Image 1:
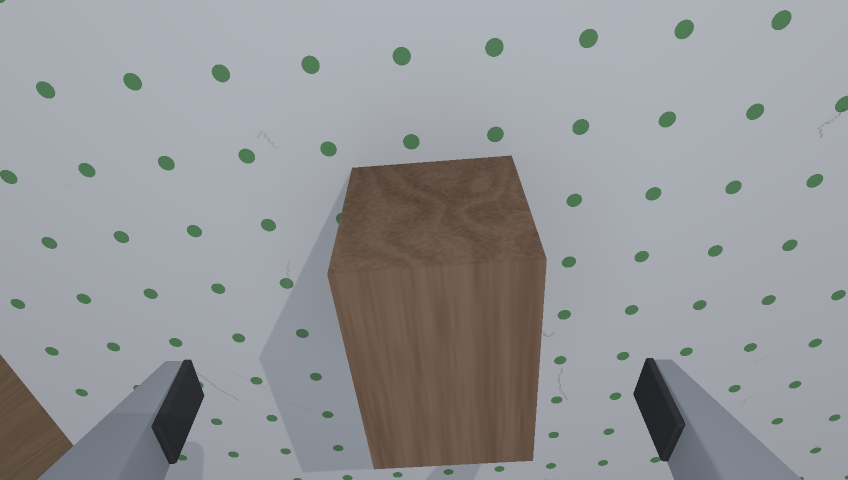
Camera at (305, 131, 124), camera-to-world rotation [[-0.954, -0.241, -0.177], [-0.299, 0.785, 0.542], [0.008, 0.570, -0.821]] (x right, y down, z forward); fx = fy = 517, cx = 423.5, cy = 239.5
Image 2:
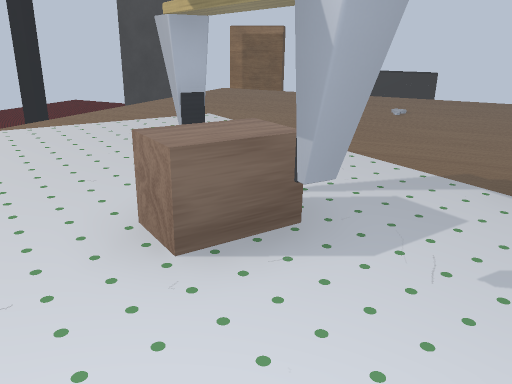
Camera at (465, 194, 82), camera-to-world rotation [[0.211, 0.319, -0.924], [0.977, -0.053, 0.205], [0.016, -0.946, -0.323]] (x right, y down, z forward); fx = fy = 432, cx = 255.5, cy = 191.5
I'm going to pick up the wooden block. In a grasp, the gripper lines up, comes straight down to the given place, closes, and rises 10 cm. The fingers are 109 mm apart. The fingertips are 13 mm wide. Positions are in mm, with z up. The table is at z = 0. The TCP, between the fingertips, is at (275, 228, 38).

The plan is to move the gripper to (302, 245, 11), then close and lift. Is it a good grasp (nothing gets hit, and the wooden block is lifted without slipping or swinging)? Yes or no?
No

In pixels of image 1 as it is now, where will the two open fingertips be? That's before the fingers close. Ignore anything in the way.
(132, 324) and (497, 323)

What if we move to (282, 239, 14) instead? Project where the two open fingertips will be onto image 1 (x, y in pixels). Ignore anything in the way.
(202, 334) and (570, 333)

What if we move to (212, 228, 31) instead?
(441, 400) and (828, 399)
